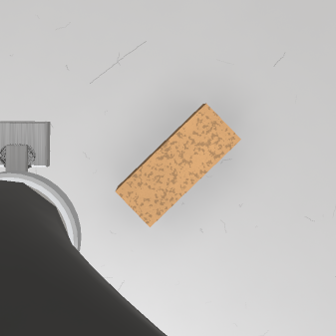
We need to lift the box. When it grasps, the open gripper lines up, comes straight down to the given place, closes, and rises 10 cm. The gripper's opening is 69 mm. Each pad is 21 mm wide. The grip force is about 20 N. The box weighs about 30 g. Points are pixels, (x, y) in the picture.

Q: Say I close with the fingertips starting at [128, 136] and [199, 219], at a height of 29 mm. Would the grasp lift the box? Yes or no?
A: Yes
